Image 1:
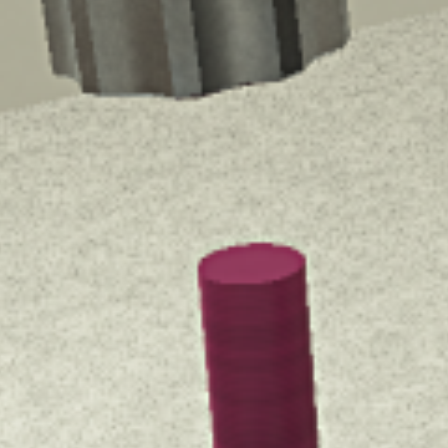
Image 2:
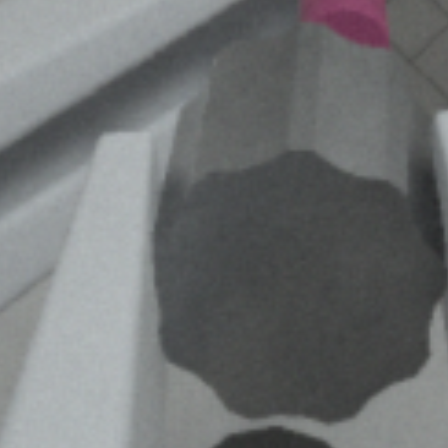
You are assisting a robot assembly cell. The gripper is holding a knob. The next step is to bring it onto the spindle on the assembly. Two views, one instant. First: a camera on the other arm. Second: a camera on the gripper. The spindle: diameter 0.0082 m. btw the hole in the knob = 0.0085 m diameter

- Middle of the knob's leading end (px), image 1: (202, 51)
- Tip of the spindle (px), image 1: (251, 263)
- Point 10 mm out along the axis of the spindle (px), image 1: (240, 138)
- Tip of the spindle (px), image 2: (345, 52)
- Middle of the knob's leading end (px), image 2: (306, 144)
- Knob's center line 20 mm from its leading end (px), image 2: (296, 275)
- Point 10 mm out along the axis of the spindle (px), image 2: (348, 104)
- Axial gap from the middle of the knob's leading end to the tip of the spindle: 17.7 mm
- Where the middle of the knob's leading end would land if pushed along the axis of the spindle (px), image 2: (305, 48)
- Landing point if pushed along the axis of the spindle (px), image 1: (222, 279)
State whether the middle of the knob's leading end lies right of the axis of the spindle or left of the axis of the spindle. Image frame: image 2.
Left
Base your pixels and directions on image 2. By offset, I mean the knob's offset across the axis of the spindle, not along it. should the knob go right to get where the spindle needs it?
yes
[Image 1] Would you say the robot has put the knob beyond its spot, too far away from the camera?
No
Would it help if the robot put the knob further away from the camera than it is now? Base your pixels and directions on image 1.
Yes
